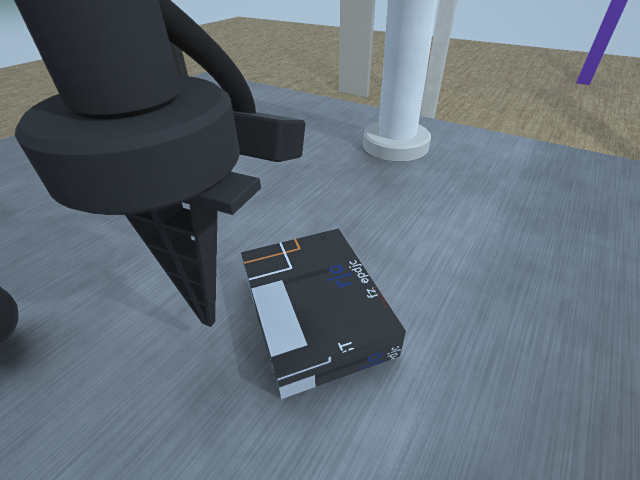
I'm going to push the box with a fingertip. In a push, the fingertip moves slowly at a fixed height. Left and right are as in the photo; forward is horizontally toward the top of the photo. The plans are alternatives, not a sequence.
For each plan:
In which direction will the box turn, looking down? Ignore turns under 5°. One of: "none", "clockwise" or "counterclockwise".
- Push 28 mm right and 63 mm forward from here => clockwise
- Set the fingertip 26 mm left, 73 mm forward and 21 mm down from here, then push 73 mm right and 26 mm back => clockwise
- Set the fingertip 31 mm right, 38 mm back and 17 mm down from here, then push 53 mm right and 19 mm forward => counterclockwise
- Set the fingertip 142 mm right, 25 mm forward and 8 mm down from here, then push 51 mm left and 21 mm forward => counterclockwise
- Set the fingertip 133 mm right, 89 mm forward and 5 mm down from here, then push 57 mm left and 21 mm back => counterclockwise
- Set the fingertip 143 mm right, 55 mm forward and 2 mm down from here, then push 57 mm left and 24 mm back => none
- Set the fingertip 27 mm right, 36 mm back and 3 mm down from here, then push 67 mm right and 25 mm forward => counterclockwise
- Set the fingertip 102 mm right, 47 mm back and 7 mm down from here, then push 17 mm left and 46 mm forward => none
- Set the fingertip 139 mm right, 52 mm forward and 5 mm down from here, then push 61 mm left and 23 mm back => none
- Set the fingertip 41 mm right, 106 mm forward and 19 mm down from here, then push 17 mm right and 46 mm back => none
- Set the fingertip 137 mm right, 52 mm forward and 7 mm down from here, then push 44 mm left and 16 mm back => none
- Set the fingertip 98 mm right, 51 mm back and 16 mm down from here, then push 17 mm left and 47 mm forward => none
